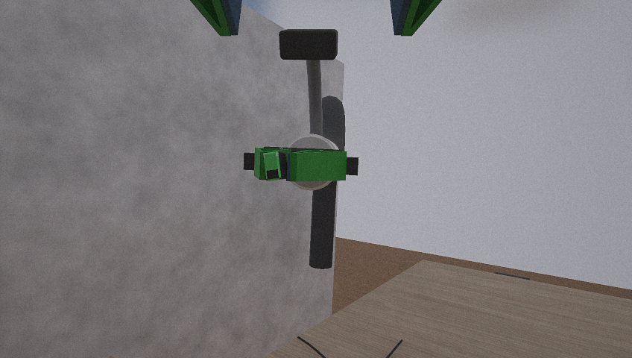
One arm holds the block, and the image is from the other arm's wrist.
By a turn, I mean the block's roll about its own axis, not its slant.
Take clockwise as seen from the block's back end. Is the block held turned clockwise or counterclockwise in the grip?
clockwise
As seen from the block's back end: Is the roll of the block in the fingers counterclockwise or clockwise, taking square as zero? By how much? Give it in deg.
clockwise, 9.6°
